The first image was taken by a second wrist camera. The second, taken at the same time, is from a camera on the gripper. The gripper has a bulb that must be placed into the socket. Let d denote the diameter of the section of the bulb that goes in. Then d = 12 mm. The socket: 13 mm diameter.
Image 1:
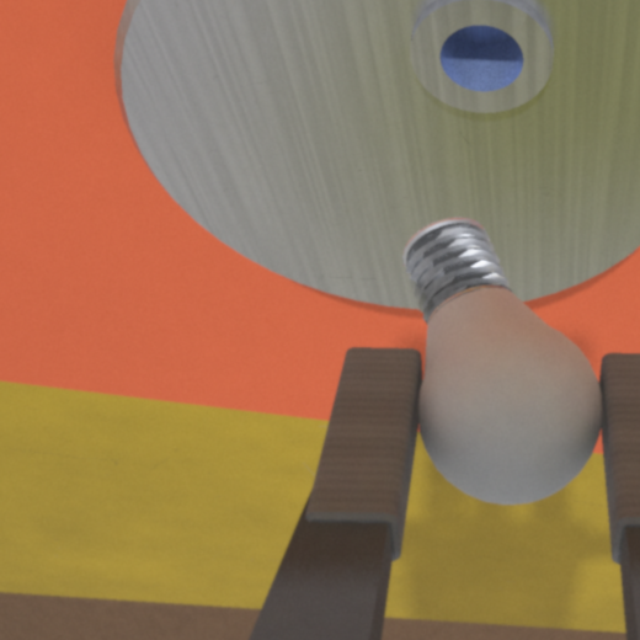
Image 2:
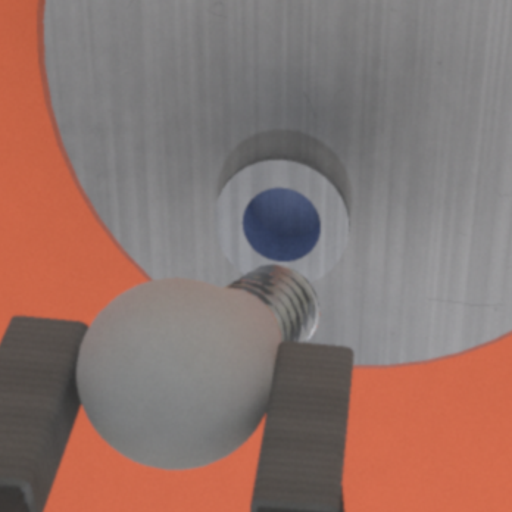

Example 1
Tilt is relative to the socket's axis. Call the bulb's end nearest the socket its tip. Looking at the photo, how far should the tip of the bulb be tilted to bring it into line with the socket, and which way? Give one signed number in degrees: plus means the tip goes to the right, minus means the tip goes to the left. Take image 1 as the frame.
22°
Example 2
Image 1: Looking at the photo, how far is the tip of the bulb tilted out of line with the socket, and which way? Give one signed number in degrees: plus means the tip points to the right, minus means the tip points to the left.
-22°
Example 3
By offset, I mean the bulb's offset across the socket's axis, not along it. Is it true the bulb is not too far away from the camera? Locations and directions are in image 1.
No
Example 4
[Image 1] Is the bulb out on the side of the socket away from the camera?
Yes
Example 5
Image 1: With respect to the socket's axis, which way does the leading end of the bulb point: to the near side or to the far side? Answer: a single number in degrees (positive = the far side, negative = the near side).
-1
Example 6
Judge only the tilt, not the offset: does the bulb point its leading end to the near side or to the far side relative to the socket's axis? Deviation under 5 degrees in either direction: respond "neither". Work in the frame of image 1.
neither
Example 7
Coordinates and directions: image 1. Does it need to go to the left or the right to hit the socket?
right
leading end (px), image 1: x=443, y=244
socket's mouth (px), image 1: x=481, y=59
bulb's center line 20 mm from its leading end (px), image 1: x=494, y=370
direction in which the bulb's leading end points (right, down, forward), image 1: [-0.37, -0.78, 0.50]
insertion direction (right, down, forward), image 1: [0.00, -0.80, 0.60]
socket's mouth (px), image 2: x=281, y=225
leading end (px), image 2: x=282, y=304
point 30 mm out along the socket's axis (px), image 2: x=259, y=300
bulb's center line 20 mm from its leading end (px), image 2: x=203, y=357
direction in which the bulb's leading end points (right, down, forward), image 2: [0.34, -0.37, 0.86]
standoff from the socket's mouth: 35 mm
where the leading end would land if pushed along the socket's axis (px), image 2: x=304, y=215
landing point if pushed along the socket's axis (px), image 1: x=459, y=69
